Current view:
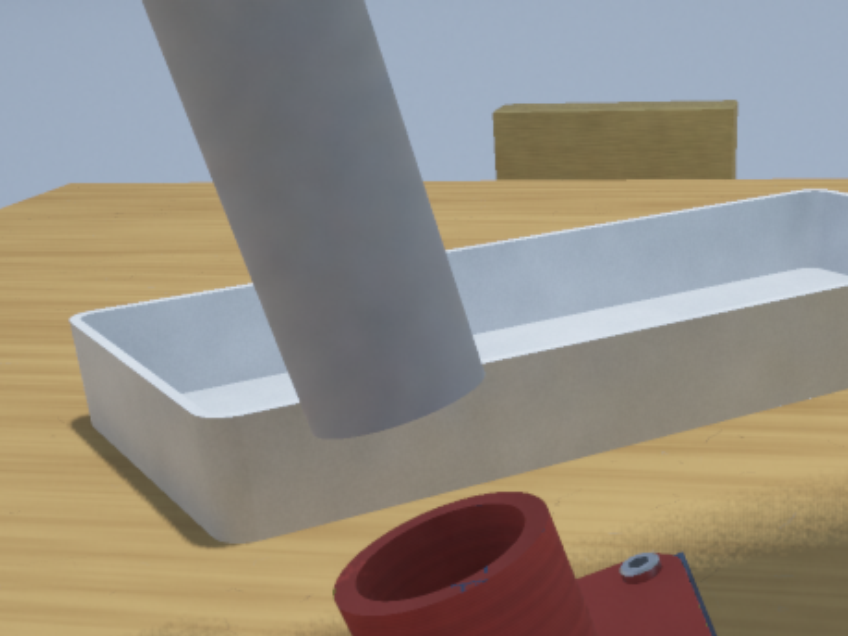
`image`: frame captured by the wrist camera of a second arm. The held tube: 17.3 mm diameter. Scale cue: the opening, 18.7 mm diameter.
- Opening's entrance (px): [439, 550]
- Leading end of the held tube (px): [397, 401]
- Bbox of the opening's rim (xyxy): [355, 503, 525, 601]
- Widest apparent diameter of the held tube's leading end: 183 px
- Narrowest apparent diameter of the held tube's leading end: 44 px
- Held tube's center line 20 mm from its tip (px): [320, 185]
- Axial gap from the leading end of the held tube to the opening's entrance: 16.5 mm
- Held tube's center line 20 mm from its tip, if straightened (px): [306, 192]
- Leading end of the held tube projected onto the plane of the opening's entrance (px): [463, 550]
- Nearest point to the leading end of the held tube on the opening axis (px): [373, 403]
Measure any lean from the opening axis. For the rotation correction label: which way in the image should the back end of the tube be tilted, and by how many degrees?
Left, 4.1°
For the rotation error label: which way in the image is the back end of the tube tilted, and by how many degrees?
Right, 4.1°
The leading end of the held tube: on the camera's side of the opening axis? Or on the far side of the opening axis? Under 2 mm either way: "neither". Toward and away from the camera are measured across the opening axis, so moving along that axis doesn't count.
Camera's side
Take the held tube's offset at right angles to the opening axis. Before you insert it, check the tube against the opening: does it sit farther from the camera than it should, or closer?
Closer
